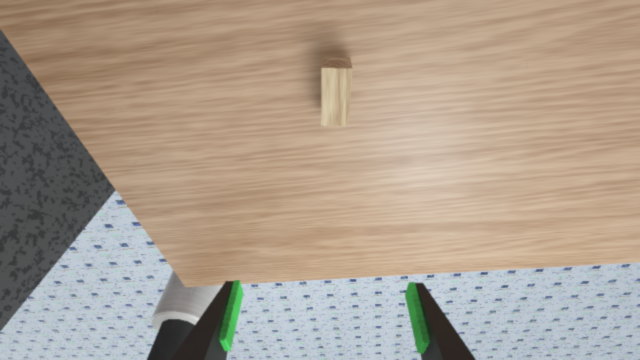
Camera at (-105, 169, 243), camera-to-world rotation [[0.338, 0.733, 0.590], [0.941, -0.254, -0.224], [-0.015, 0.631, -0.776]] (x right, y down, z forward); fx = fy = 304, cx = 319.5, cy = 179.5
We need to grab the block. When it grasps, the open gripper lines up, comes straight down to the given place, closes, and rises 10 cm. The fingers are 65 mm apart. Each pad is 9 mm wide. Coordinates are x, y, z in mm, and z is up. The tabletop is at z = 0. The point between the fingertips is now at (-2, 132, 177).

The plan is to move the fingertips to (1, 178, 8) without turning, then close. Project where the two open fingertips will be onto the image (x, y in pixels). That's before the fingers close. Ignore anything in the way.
(339, 88) and (420, 89)

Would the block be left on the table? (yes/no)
yes

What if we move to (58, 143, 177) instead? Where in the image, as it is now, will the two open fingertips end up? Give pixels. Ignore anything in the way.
(320, 345) and (448, 347)

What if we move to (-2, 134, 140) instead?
(260, 218) and (393, 219)
